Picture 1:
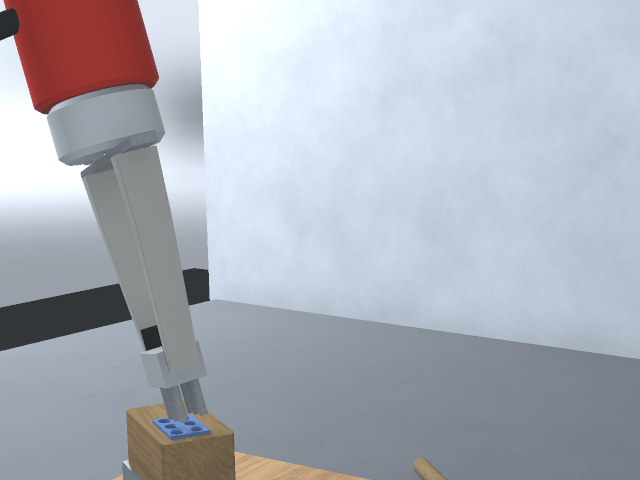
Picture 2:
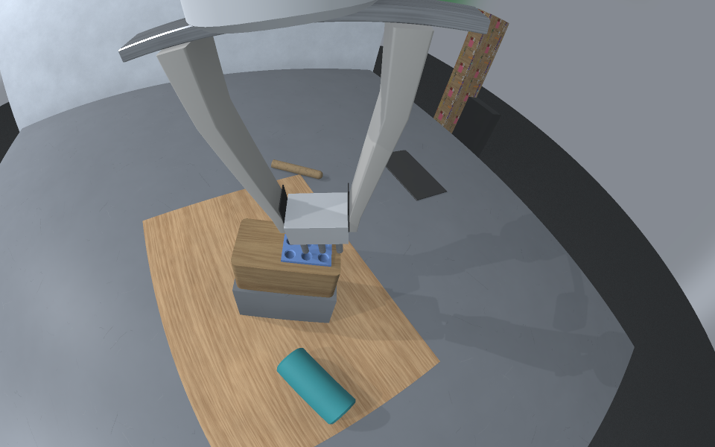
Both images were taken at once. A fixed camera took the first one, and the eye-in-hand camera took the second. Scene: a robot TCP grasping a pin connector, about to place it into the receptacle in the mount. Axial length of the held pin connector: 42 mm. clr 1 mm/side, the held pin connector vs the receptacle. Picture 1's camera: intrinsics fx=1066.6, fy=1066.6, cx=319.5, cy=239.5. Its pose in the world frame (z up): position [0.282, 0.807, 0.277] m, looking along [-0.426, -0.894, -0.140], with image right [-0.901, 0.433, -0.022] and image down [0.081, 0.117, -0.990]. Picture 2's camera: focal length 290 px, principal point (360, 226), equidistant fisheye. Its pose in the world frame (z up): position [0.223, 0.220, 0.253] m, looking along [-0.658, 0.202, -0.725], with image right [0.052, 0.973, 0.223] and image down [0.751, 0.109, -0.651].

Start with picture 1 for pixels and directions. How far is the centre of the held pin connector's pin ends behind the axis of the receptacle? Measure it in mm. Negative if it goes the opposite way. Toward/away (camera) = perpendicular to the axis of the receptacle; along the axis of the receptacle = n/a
-10

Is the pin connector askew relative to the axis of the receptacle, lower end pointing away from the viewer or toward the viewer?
toward

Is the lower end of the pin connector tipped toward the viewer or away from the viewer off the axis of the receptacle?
toward

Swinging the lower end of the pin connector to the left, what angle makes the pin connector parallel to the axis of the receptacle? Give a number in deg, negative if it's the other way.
13
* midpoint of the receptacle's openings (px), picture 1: (181, 424)
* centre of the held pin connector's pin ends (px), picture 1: (188, 416)
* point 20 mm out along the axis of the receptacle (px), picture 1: (179, 391)
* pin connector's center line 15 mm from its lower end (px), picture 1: (181, 391)
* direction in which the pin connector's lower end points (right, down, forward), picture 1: [0.27, 0.96, 0.02]
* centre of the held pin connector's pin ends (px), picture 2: (322, 243)
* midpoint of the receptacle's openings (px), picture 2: (307, 249)
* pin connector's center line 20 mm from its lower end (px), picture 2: (320, 228)
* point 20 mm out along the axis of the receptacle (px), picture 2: (309, 231)
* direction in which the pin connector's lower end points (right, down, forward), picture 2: [-0.02, 0.52, 0.85]
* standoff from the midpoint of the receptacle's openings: 7 mm
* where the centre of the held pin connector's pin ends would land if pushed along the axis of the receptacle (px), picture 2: (321, 249)
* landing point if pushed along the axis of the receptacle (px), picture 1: (188, 429)
